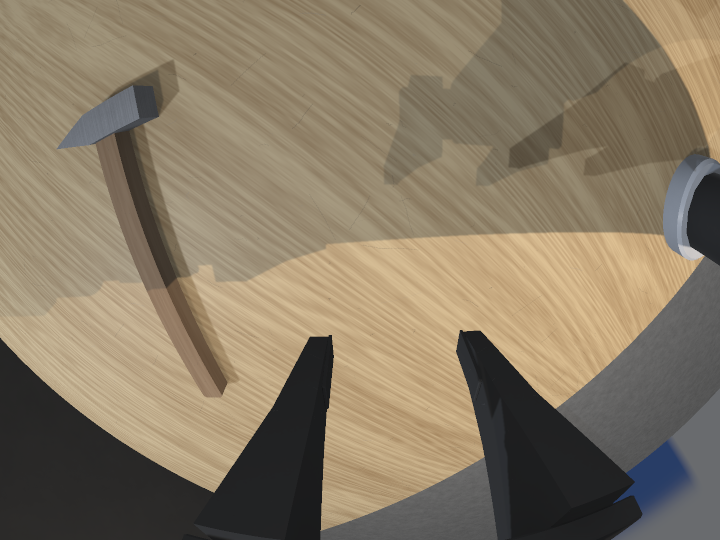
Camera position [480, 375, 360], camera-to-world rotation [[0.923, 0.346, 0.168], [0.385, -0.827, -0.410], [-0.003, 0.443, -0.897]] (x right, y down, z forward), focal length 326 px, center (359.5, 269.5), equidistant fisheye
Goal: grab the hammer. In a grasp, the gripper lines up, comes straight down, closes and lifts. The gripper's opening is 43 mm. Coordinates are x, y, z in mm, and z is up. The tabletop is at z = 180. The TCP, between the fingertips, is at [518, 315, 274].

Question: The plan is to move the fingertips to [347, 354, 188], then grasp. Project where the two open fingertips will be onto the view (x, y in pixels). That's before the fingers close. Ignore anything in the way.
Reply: [113, 100] and [167, 83]

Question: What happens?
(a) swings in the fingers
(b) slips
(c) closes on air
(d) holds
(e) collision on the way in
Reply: e

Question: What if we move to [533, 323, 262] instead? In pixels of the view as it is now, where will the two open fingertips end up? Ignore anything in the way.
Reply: [381, 321] and [492, 316]

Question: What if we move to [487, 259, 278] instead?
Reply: [221, 415] and [319, 421]

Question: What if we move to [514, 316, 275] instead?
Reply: [323, 343] and [451, 338]

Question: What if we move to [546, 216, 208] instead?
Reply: [329, 396] and [391, 395]

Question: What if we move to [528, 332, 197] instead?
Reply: [372, 234] and [451, 232]

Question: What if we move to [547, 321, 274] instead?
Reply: [417, 356] and [526, 347]

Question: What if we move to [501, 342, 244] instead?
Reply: [321, 227] and [435, 224]

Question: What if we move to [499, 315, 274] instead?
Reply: [279, 327] and [410, 325]
